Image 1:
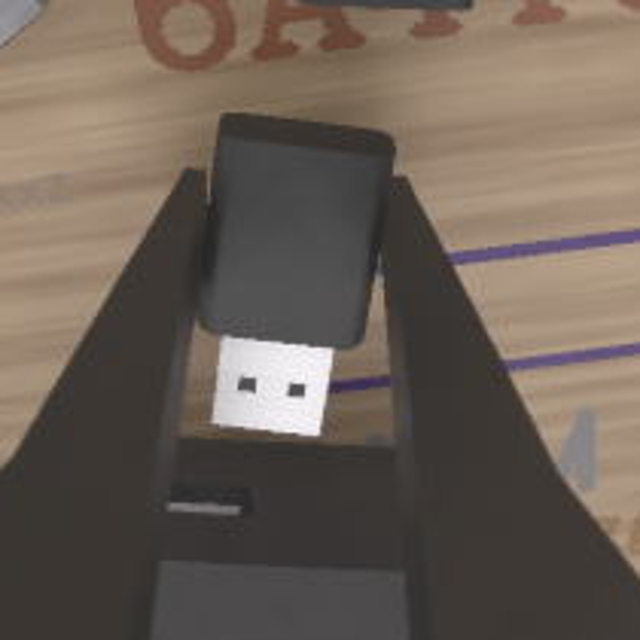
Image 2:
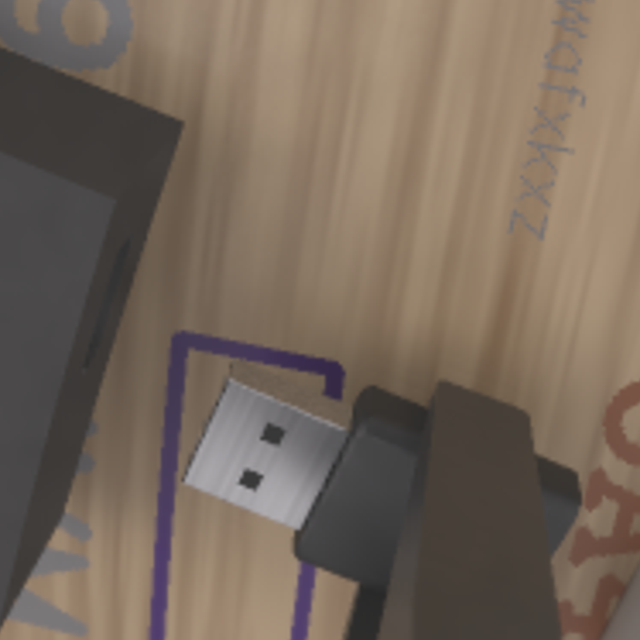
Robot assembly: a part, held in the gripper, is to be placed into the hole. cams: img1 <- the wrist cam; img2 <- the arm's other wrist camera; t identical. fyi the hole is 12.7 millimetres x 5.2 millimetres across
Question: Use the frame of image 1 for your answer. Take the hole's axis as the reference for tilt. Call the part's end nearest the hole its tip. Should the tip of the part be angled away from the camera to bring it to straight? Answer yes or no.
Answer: yes

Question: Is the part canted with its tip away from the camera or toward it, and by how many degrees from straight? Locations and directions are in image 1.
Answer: Tip toward the camera, 5°

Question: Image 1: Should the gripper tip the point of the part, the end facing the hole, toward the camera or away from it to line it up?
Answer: Away from it

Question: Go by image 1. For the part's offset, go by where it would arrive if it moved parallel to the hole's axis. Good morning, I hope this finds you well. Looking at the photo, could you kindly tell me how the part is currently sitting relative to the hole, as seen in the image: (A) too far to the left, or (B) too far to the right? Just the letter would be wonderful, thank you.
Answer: B

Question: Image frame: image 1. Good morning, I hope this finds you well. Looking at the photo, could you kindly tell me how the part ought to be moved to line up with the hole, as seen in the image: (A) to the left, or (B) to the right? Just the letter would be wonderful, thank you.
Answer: A

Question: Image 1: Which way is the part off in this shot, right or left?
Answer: It's off to the right.

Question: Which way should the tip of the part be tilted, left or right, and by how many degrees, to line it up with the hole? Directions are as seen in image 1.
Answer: Right, 5 degrees
